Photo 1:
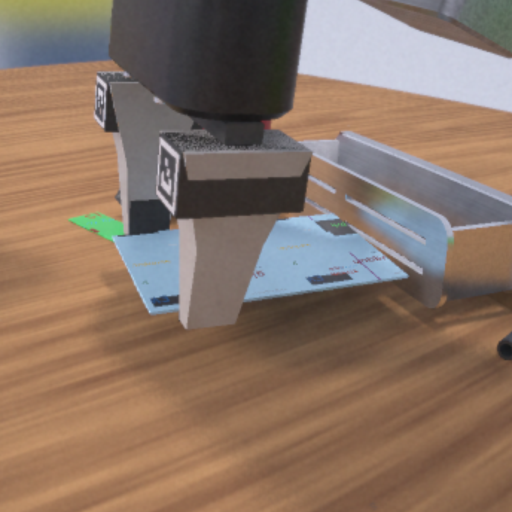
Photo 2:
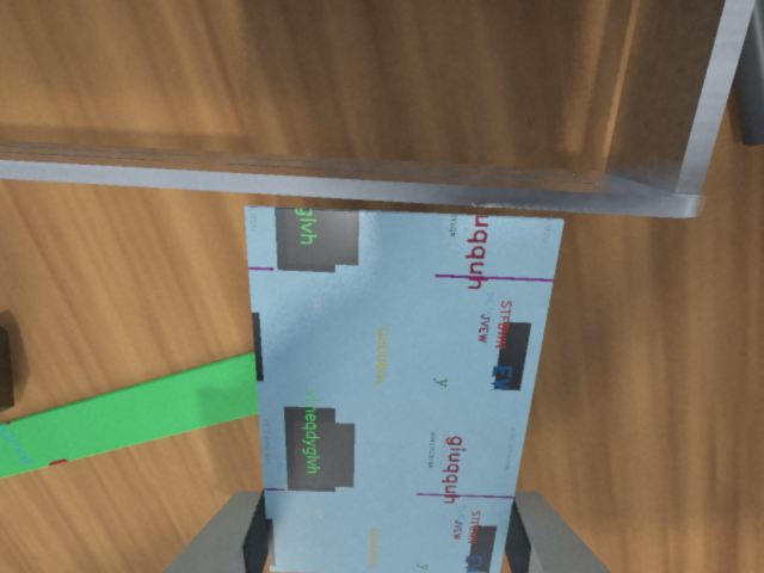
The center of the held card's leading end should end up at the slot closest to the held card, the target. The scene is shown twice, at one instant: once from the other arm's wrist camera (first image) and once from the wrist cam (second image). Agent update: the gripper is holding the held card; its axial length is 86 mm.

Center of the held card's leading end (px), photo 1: (368, 243)
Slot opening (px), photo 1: (379, 245)
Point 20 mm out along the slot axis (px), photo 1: (330, 251)
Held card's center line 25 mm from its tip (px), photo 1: (305, 250)
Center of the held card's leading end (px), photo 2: (404, 212)
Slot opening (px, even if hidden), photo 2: (406, 181)
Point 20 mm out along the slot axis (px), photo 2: (400, 292)
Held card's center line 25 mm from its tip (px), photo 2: (397, 343)
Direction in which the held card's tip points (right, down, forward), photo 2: [0.04, -0.94, -0.35]
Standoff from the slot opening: 5.0 mm
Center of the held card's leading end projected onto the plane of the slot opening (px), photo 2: (406, 182)
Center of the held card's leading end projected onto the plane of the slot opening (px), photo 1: (380, 241)
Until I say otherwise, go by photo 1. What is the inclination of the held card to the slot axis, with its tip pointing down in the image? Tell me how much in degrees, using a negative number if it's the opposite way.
0
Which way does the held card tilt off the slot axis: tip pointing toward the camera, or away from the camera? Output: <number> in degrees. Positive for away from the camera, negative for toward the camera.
0
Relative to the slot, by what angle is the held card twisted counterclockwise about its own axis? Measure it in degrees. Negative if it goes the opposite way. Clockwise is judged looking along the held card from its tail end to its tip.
-6
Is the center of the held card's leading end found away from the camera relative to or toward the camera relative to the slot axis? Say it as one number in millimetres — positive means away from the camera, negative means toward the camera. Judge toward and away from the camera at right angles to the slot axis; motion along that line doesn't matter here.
-0.6
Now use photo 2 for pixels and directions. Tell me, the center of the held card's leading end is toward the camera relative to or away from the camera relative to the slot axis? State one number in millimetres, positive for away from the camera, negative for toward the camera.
-1.4
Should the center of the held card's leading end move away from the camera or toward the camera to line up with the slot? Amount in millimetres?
1.4 mm away
